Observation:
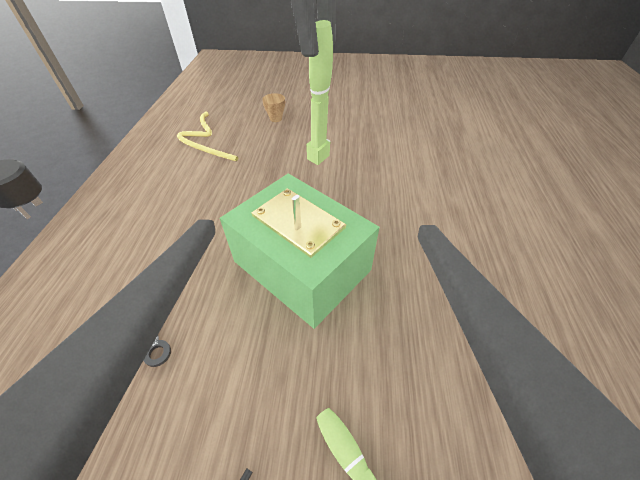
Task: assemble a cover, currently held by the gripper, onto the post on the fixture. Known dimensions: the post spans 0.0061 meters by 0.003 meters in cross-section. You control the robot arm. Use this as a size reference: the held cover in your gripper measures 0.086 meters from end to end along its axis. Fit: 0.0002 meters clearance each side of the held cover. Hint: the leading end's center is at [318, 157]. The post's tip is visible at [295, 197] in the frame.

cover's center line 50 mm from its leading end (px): [320, 92]
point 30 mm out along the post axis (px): [292, 160]
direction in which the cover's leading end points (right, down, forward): [-0.03, 0.57, 0.82]
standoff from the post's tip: 10.2 mm
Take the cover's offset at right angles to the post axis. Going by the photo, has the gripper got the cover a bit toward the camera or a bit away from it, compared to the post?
A bit away from the camera, 31.0 mm.
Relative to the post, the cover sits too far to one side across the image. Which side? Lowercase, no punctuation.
right
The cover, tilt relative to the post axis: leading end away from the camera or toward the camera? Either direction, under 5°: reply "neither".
away
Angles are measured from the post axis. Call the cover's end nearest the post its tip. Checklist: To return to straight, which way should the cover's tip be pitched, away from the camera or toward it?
The tip should be pitched 6° toward the camera.
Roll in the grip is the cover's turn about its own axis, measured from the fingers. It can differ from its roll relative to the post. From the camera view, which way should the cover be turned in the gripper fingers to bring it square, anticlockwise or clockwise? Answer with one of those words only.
anticlockwise
